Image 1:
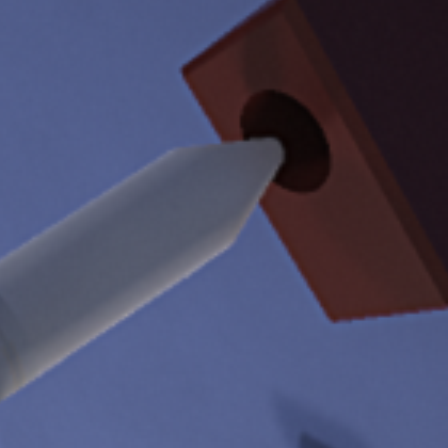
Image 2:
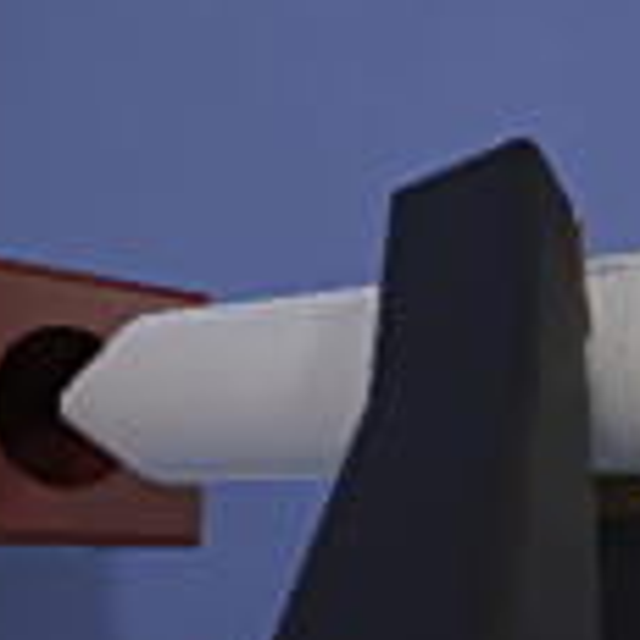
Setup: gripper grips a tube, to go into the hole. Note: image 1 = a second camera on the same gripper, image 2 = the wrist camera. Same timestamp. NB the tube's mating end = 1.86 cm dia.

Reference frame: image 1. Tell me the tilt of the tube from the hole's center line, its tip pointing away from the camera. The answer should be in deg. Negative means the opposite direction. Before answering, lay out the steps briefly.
Tip at (273, 150)
50 mm back along its center line: (38, 305)
If it were straight, that would be at (53, 328)
The difference has a component of 1.0 px towards the camera
At about 2.14 px/mm, that's 1.0 / 2.14 = 0.5 mm
Its rear end leans asin(0.5 / 50) = 1° that way, so its tip points away from the camera
=> +1

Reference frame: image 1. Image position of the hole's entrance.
(284, 143)

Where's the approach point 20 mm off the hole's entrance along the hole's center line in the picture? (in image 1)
(199, 211)

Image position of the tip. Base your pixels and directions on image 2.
(78, 405)

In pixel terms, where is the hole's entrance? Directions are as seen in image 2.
(67, 407)

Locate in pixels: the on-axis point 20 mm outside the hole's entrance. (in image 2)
(163, 399)

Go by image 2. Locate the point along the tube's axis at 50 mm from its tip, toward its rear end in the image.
(389, 381)

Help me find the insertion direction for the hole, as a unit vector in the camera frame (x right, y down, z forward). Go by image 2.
[-0.75, -0.01, 0.66]

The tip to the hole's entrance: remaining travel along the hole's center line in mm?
2.3 mm

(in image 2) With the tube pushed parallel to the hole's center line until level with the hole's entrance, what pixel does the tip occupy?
(67, 406)

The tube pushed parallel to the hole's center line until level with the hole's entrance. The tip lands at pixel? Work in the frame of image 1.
(283, 143)
